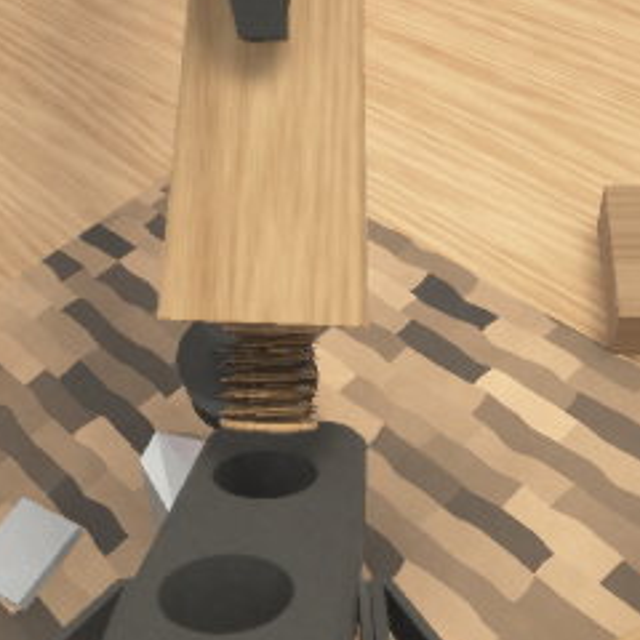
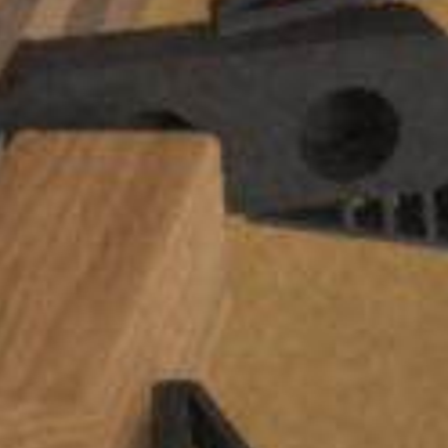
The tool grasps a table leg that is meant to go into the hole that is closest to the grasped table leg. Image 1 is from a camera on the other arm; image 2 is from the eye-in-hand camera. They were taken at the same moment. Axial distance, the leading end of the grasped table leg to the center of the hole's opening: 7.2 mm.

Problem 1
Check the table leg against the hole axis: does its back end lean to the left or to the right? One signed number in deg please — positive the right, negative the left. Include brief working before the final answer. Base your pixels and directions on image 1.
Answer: Tip at (268, 427)
50 mm back along its center line: (280, 101)
If it were straight, that would be at (262, 87)
The difference has a component of 18.3 px to the right
At about 6.96 px/mm, that's 18.3 / 6.96 = 2.6 mm
Its back end leans asin(2.6 / 50) = 3° that way, so its tip points to the left
=> 3

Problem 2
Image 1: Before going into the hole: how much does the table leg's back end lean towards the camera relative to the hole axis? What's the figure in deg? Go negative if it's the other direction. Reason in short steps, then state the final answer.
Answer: If it were straight, the table leg would be seen about 66° from end-on
It's seen about 83° from end-on
Its back end leans 83 - 66 = 17° further from the camera, so its tip points nearer to the camera
=> -17
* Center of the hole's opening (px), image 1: (265, 473)
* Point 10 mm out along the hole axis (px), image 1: (264, 415)
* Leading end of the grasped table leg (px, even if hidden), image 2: (144, 176)
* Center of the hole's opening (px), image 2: (152, 157)
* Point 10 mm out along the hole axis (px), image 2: (159, 185)
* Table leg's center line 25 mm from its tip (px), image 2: (107, 258)
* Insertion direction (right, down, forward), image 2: [-0.06, -0.39, 0.92]
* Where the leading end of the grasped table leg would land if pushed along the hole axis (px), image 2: (140, 156)
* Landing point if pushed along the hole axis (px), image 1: (269, 468)

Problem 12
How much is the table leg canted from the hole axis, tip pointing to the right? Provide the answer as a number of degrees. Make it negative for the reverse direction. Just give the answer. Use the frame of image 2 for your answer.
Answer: 17

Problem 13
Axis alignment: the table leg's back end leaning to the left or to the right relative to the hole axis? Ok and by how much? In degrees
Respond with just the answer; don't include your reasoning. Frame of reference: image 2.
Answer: 17 degrees left
